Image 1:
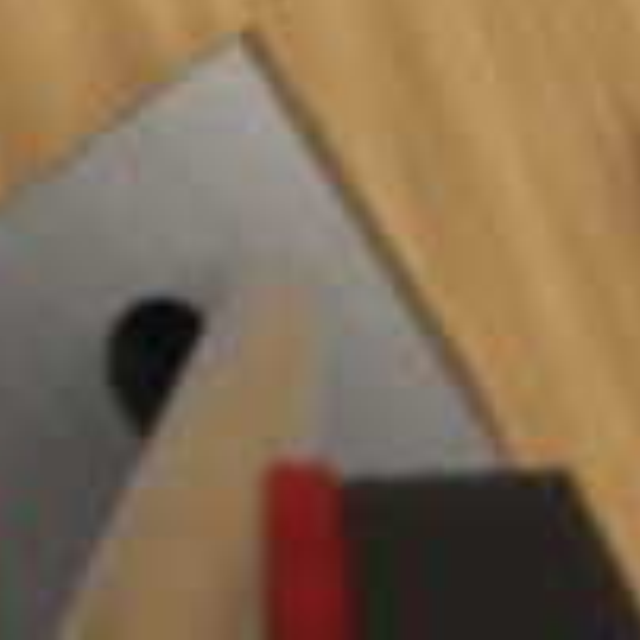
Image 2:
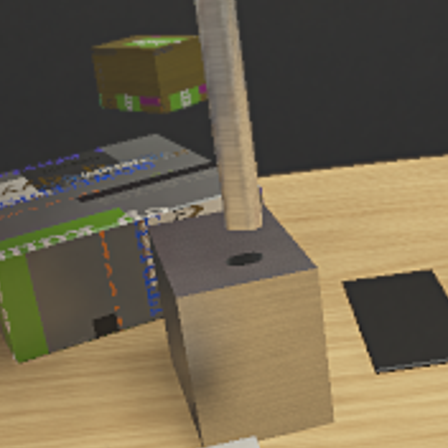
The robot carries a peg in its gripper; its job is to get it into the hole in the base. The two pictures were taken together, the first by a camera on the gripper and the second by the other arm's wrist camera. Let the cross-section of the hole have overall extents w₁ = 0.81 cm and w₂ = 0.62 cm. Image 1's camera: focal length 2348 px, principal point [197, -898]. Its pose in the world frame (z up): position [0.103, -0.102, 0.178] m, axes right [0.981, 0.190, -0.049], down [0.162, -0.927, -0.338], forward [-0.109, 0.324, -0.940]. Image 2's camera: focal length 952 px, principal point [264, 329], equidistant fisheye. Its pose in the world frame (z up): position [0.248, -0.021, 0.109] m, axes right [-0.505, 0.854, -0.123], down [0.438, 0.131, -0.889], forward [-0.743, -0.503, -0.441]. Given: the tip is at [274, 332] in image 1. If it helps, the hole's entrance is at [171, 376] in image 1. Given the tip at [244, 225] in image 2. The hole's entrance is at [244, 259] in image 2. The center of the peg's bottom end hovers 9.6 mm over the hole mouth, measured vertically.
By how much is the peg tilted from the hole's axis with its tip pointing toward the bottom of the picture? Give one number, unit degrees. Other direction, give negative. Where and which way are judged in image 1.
0
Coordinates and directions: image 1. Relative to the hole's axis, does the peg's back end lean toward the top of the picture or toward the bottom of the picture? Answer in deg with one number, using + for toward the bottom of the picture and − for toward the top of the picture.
0
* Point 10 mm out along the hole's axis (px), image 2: [238, 213]
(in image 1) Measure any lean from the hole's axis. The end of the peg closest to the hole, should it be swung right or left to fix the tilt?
It should be swung left.
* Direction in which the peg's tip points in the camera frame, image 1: [0.08, 0.33, 0.94]
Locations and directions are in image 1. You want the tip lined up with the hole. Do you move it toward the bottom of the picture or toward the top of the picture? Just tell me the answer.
Down
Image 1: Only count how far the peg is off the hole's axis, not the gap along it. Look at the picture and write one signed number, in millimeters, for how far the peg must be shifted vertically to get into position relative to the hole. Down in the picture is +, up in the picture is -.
+3.5 mm
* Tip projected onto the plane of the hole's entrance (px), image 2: [250, 270]
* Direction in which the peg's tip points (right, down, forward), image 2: [0.12, 0.90, 0.42]
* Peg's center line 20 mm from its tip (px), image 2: [231, 126]
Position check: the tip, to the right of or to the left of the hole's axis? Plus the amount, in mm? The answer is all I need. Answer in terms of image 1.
Right, 5.8 mm
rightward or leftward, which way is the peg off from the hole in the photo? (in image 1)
rightward
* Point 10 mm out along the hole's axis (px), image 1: [159, 411]
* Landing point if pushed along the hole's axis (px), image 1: [277, 305]
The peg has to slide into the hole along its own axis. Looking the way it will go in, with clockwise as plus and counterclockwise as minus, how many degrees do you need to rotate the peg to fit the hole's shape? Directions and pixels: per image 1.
-32°
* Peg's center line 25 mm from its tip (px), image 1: [245, 430]
